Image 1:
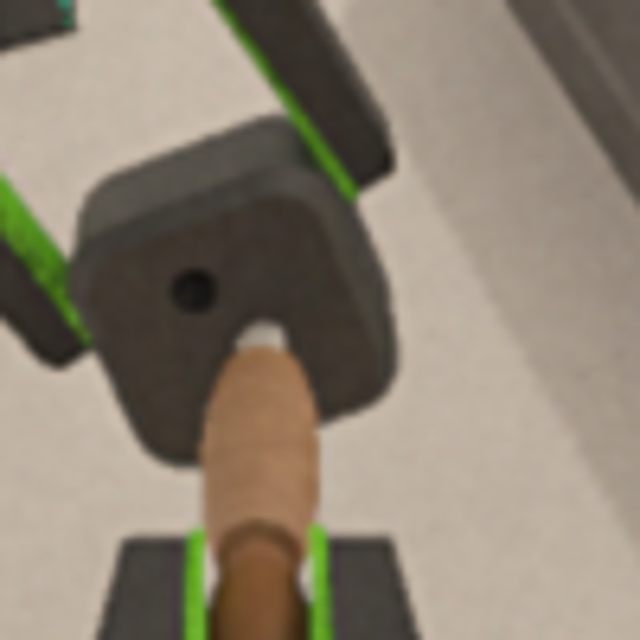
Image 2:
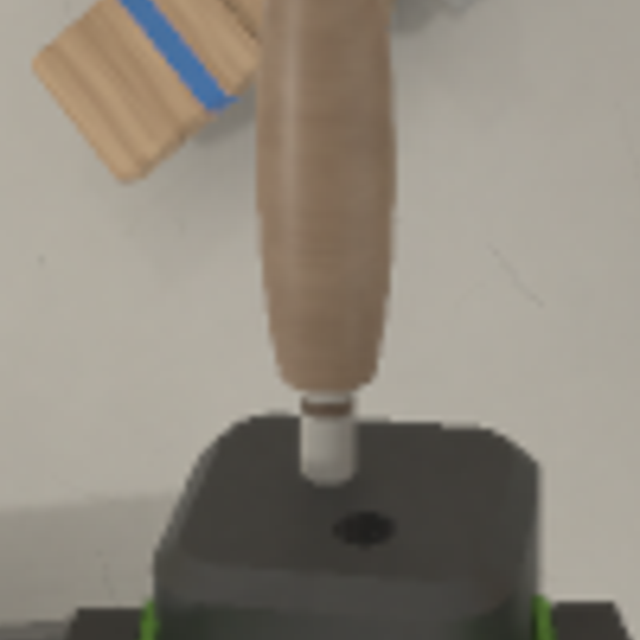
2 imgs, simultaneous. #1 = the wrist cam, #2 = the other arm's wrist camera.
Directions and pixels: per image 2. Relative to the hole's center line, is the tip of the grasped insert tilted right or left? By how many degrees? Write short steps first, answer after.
Tip at (328, 470)
30 mm back along its center line: (324, 65)
If it were straight, that would be at (314, 67)
The difference has a component of 10.8 px right
At about 15.47 px/mm, that's 10.8 / 15.47 = 0.7 mm
Its back end leans asin(0.7 / 30) = 1° that way, so its tip points left
So: 1° left
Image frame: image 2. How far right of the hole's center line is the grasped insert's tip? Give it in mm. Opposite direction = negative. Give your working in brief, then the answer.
Tip at (328, 470), hole at (365, 528)
Gap along the axis ≈ 0.5 mm
Pushed straight in, it lands at (328, 477)
Its miss has a component of 34.9 px left
Scale that way ≈ 14.67 px/mm
Offset = 34.9 / 14.67 = 2.4 mm
So: -2.4
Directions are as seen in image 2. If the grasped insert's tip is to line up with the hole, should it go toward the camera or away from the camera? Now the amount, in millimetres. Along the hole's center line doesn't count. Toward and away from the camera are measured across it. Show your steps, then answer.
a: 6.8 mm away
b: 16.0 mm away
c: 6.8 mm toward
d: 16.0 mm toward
Image 2: tip at (328, 470), hole at (365, 528)
Image 1: tip at (263, 342), hole at (194, 291)
Let g be the gap along the axis, d the offset away from image 2's camera, and s the offset to the right in image 2
s ≈ -2.4 mm
In image 2 it looks 4.1 mm out along the axis: 0.85 g + 0.52 d = 4.1
In image 1 it looks 6.0 mm across the axis (right is positive): 0.6 d - 0.8 s = 6.0
Solving: g = 0.7 mm, d = 6.8 mm
So: c
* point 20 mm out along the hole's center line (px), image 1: (190, 388)
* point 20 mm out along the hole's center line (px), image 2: (357, 259)
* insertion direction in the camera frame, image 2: [0.03, 0.91, 0.41]
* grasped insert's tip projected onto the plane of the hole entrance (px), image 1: (263, 340)
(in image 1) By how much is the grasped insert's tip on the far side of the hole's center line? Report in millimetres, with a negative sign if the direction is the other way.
4.4
